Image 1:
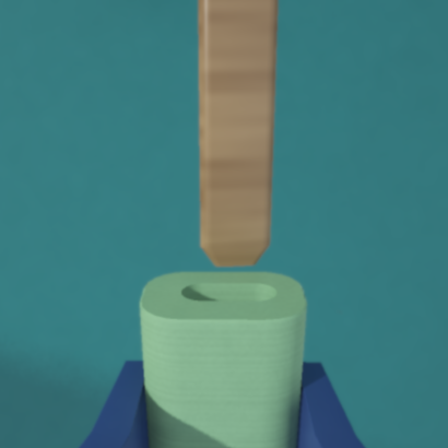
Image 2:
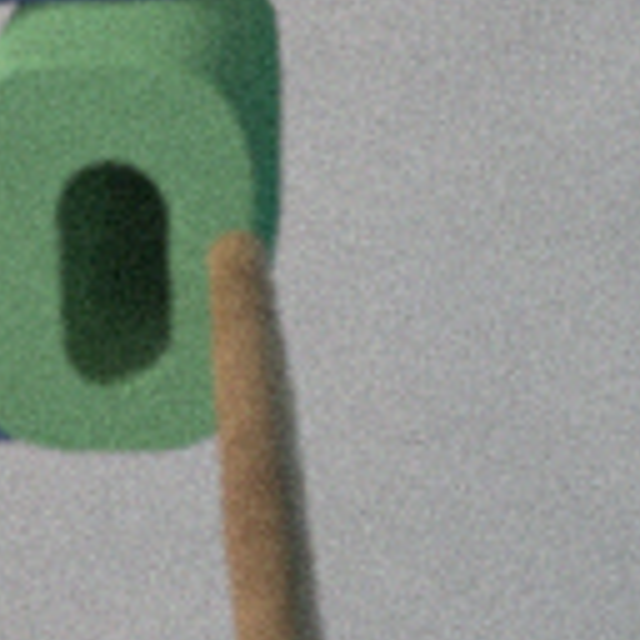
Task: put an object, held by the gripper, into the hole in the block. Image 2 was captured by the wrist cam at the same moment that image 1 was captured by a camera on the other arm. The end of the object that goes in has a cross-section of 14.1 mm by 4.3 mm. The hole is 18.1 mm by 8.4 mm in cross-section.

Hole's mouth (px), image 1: (228, 291)
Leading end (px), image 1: (235, 264)
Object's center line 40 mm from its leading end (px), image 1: (237, 48)
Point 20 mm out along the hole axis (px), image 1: (229, 187)
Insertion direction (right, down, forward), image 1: [0.02, 0.89, 0.45]
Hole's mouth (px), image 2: (114, 278)
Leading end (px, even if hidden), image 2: (249, 303)
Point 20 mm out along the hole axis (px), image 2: (84, 377)
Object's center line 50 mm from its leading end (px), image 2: (275, 603)
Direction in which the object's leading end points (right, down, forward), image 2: [-0.02, -0.40, 0.92]
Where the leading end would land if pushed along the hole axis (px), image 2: (250, 295)
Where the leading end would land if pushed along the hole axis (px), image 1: (235, 272)
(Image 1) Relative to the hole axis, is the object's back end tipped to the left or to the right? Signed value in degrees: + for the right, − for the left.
0
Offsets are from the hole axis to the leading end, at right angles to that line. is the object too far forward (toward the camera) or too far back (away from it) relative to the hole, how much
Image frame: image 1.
too far back, 10 mm
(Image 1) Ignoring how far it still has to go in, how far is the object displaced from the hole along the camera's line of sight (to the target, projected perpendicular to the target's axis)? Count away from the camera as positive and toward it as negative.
+10 mm
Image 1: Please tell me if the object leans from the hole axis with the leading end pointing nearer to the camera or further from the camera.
Nearer
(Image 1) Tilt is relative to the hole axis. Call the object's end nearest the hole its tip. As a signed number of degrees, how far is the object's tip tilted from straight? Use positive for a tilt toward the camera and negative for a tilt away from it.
+5°
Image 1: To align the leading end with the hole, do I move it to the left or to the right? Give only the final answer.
Left
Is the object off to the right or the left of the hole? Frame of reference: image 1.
It's off to the right.
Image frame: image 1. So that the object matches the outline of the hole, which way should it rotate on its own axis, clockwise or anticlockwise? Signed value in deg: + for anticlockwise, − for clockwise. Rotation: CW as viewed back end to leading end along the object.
-9
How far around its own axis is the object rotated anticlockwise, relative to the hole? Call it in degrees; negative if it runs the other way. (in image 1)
9
